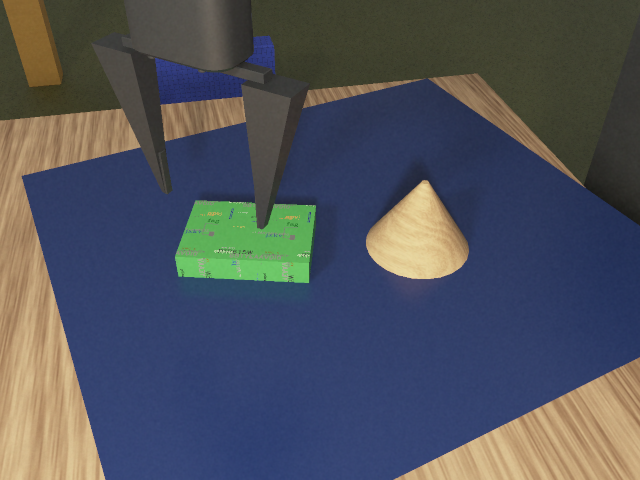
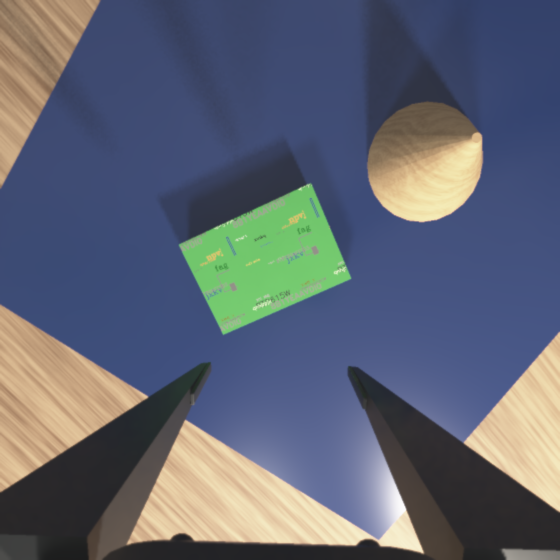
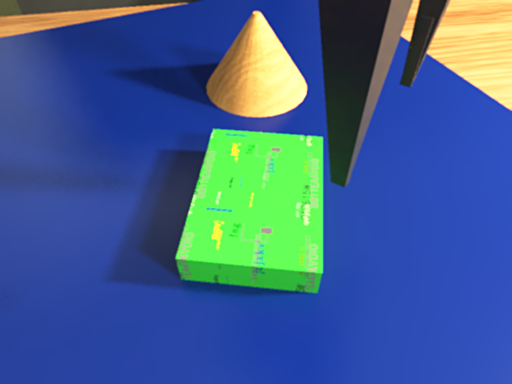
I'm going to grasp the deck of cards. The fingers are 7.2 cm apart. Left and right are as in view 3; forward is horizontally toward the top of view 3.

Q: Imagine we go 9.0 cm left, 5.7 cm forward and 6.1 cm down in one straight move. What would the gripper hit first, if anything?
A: Nothing
